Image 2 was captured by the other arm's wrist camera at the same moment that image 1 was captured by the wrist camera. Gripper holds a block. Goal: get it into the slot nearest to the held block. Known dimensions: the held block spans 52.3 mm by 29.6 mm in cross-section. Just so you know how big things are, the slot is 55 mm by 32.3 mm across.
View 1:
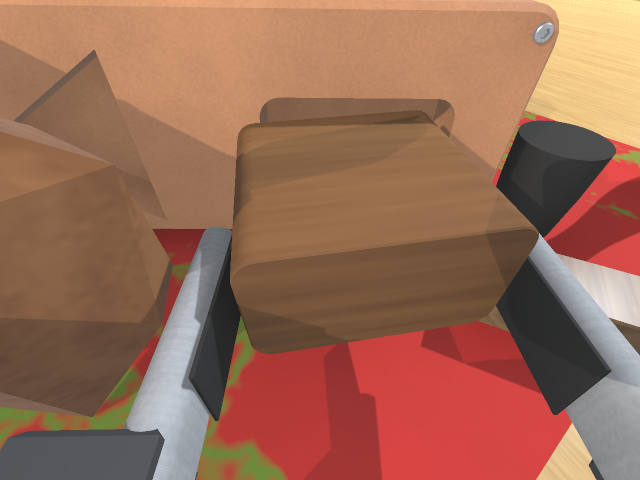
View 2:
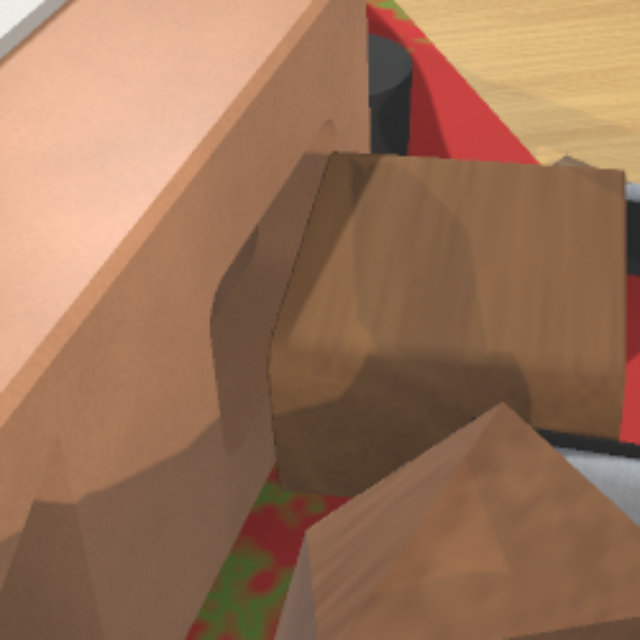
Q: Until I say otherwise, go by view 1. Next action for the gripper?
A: Swing the block's tail end 8° to the left, pivoting on its leading end. Move the block 6.1 mm to the right. Then push it straight in.
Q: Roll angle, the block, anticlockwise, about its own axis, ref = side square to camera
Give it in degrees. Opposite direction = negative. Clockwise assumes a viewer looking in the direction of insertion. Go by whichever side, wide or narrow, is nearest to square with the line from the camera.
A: -19
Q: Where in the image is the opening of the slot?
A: [354, 152]
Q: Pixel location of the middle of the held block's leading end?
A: [335, 166]
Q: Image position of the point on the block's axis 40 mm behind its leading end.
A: [372, 269]
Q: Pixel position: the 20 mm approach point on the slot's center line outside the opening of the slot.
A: [360, 191]
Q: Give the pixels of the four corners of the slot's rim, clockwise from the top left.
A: [256, 97], [460, 99], [430, 196], [268, 195]
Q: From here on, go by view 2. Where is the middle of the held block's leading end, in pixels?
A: [308, 311]
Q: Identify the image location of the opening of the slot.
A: [284, 277]
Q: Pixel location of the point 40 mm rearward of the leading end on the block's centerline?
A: [568, 331]
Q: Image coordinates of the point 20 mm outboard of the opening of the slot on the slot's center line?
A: [405, 298]
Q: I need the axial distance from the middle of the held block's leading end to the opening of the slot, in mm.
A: 6.1 mm
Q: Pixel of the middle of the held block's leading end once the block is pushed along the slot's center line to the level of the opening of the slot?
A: [271, 305]
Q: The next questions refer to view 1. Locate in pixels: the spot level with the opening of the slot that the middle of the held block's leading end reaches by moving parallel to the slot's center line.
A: [334, 155]
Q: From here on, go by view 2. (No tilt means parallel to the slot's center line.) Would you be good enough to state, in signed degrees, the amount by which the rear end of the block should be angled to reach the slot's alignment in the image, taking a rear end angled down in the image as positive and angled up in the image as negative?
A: +5°
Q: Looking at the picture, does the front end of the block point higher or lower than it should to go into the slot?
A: lower
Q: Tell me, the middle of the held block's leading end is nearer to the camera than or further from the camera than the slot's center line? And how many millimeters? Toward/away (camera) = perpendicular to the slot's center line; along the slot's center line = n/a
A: Nearer, 4.0 mm
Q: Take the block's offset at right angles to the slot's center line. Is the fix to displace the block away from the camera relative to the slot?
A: Yes
